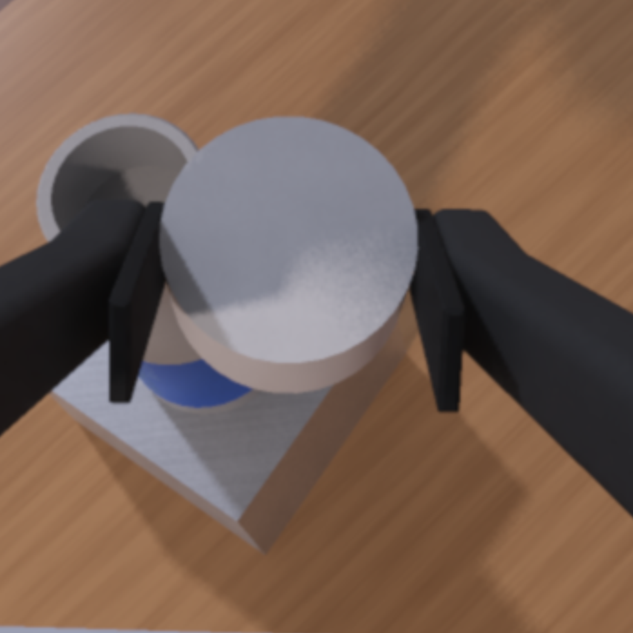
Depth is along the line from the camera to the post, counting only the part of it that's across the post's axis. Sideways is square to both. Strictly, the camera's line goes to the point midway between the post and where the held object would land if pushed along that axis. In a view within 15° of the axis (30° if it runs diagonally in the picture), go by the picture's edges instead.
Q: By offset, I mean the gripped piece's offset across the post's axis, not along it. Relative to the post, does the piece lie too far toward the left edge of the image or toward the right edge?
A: It lies too far toward the right edge.
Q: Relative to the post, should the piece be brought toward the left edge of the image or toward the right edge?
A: It should be brought toward the left edge.
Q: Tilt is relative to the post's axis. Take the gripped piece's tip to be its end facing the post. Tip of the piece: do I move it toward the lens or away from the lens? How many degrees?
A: Toward the lens, 9°
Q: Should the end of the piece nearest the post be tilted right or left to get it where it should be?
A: right
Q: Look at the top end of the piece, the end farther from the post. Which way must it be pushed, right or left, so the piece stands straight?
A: Left
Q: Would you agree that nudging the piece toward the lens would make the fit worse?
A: Yes
